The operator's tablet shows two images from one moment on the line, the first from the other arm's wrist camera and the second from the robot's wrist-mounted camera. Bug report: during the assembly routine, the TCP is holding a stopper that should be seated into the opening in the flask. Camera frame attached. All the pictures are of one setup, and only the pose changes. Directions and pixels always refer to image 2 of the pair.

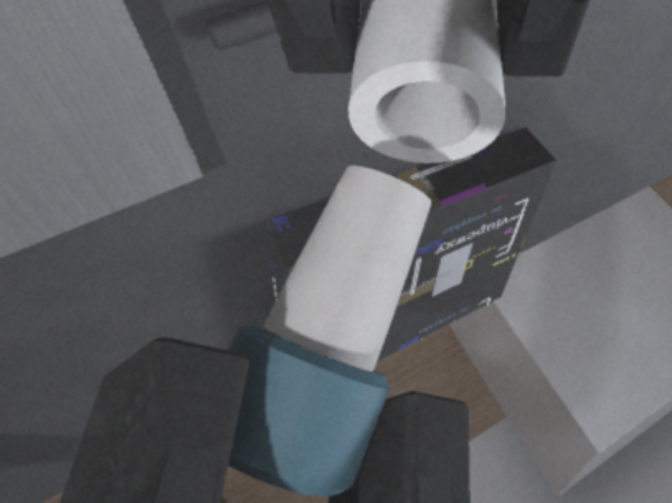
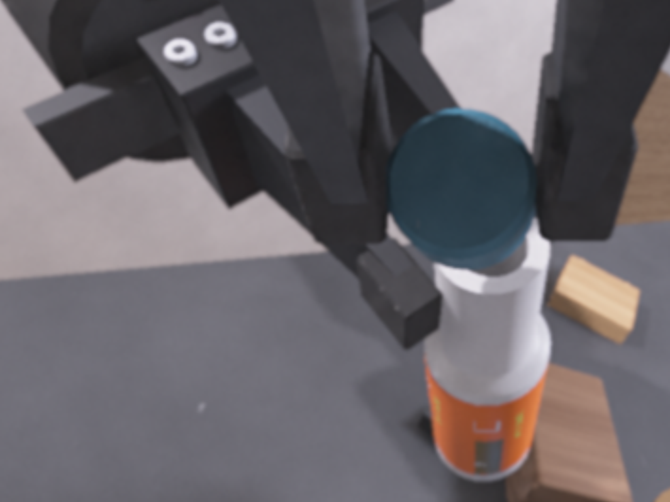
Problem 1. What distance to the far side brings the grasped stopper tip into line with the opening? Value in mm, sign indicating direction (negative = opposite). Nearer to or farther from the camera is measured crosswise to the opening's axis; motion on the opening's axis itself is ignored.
4.6
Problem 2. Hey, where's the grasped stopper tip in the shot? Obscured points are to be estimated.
(479, 233)
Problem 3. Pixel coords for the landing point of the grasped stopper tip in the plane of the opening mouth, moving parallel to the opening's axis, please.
(478, 267)
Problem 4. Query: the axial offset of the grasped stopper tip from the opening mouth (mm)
9.1 mm

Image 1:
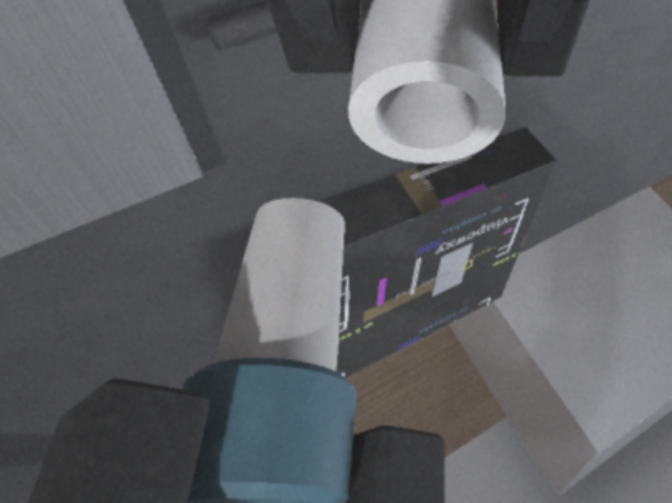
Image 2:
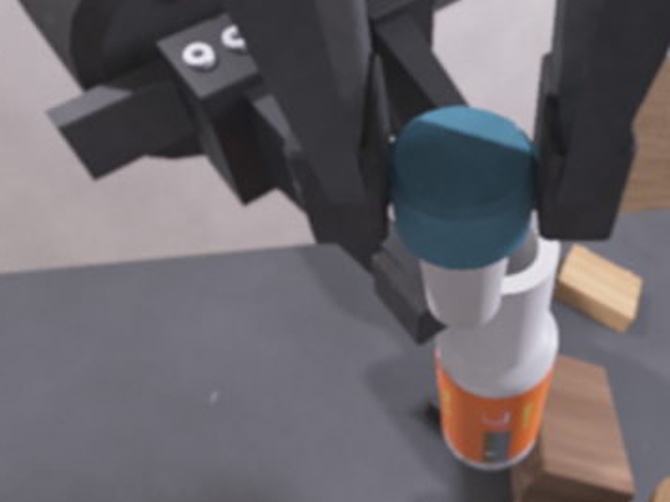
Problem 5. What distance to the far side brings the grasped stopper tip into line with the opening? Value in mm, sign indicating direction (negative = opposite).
17.2
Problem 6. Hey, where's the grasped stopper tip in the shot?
(464, 297)
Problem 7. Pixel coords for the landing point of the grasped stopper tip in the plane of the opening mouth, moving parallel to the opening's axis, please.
(464, 329)
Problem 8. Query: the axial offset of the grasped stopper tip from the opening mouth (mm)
10.1 mm

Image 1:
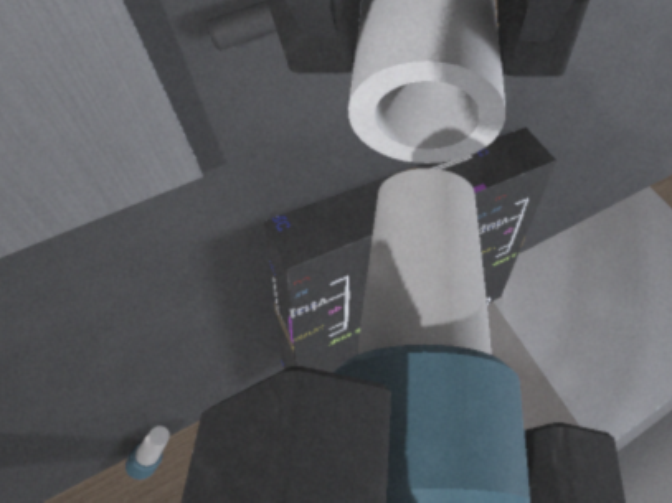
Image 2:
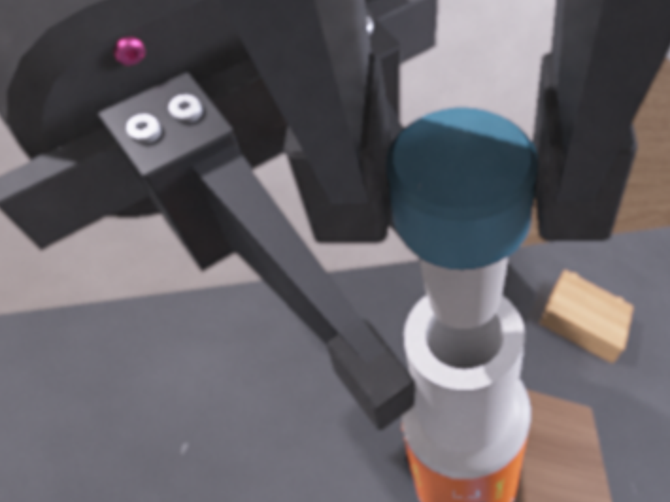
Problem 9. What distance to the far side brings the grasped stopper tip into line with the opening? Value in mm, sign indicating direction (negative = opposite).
0.0
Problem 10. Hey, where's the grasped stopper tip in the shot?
(464, 297)
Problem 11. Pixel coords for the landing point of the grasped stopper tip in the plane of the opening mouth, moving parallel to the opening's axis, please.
(464, 334)
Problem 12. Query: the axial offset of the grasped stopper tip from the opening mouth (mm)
11.8 mm

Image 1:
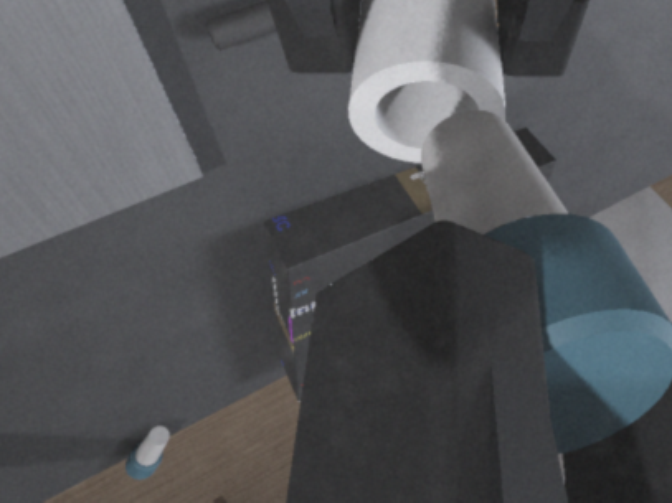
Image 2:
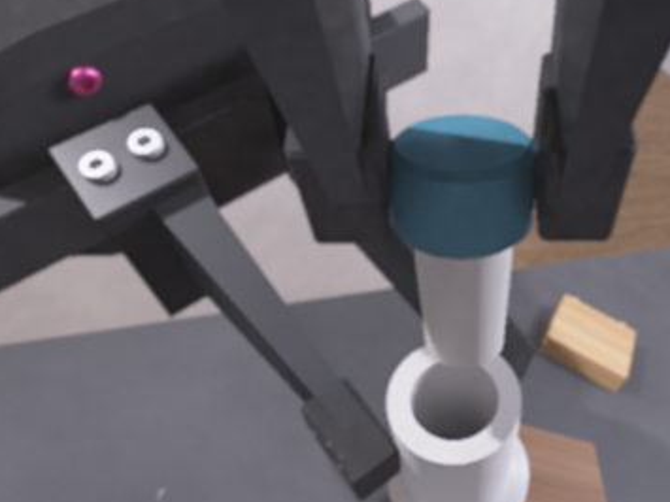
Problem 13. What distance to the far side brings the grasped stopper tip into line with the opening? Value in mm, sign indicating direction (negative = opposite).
-5.4
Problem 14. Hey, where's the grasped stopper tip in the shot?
(464, 341)
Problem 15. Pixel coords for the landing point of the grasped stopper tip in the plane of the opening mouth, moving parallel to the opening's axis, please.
(464, 365)
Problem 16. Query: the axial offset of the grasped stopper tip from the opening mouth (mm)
7.6 mm
